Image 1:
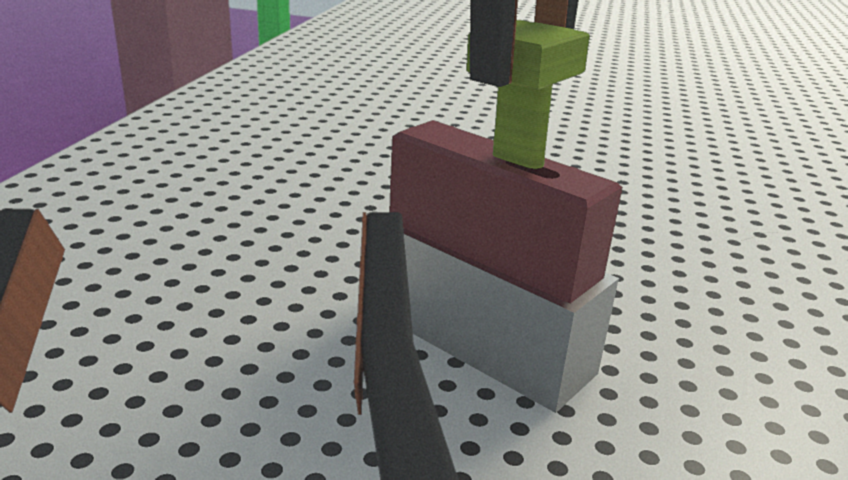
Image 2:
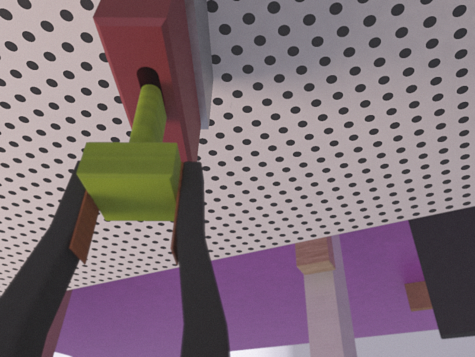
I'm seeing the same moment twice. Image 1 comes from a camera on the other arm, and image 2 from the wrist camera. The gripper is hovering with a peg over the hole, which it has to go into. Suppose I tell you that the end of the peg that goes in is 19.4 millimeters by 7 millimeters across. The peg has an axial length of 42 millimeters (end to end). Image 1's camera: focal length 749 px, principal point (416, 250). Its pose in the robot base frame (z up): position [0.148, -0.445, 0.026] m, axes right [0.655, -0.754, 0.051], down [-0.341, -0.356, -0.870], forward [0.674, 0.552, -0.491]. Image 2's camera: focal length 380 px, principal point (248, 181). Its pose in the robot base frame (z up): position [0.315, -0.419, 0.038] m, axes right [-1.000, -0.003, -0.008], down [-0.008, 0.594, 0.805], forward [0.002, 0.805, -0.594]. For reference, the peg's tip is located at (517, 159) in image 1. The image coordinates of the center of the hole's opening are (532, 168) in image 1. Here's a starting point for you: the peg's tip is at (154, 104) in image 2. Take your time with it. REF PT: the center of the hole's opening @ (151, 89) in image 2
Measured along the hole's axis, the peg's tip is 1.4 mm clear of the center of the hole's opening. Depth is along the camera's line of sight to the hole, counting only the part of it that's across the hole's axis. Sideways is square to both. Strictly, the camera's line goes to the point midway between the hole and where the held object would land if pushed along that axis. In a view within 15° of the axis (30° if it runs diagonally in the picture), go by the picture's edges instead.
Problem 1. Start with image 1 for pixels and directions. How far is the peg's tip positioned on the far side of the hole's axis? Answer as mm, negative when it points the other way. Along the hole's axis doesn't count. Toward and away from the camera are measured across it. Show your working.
Image 1: tip at (517, 159), hole at (532, 168)
Image 2: tip at (154, 104), hole at (151, 89)
Let g be the gap along the axis, d the offset away from image 1's camera, and s the offset to the right in image 1
s ≈ -5.2 mm
In image 1 it looks 2.4 mm out along the axis: 0.92 g + 0.38 d = 2.4
In image 2 it looks 2.3 mm across the axis (right is positive): -0.61 d - 0.79 s = 2.3
Solving: g = 1.4 mm, d = 3.0 mm
Final answer: +3.0

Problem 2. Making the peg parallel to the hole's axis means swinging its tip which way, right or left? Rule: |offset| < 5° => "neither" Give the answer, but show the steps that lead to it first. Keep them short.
Tip at (517, 159)
30 mm back along its center line: (526, 70)
If it were straight, that would be at (529, 71)
The difference has a component of 3.2 px left
At about 3.19 px/mm, that's 3.2 / 3.19 = 1.0 mm
Its back end leans asin(1.0 / 30) = 2° that way, so its tip points right
Final answer: neither

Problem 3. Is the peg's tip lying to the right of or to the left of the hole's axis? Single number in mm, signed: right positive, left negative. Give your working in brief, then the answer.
Tip at (517, 159), hole at (532, 168)
Gap along the axis ≈ 1.4 mm
Pushed straight in, it lands at (517, 163)
Its miss has a component of 15.6 px left
Scale that way ≈ 3.02 px/mm
Offset = 15.6 / 3.02 = 5.2 mm
Final answer: -5.2

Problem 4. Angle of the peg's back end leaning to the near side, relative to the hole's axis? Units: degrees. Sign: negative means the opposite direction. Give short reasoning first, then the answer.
Tip at (517, 159)
30 mm back along its center line: (526, 70)
If it were straight, that would be at (529, 71)
The difference has a component of 0.3 px to the far side
At about 0.86 px/mm, that's 0.3 / 0.86 = 0.3 mm
Its back end leans asin(0.3 / 30) = 1° that way, so its tip points to the near side
Final answer: -1
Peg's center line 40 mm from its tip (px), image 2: (136, 195)
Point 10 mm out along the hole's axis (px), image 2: (146, 108)
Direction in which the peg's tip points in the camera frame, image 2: [0.00, -0.82, 0.57]
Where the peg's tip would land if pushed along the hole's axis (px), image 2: (154, 102)

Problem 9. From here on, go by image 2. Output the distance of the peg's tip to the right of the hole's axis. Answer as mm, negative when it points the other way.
+2.2
